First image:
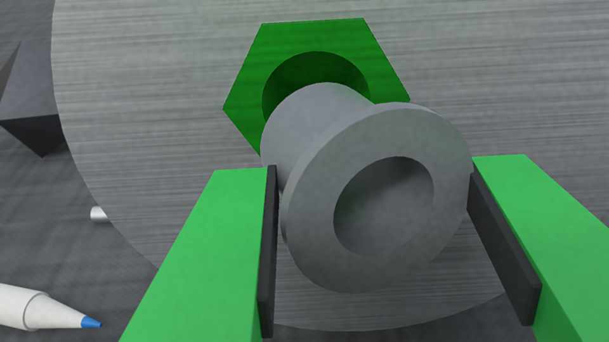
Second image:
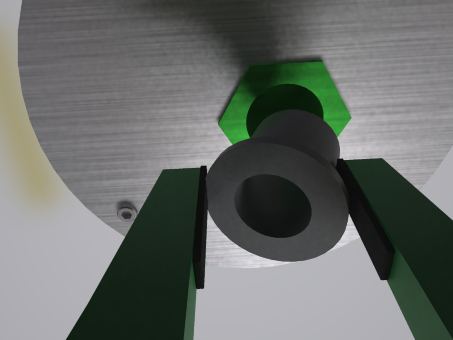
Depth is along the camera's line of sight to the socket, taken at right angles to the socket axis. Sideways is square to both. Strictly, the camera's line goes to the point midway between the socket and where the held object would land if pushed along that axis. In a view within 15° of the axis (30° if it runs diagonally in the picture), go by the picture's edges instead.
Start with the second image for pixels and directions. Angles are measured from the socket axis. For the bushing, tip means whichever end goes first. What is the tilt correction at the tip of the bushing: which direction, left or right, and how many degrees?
Left, 19.9°
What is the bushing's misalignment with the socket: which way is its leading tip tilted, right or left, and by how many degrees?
Right, 19.9 degrees
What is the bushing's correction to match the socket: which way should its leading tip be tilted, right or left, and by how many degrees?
Left, 19.9 degrees
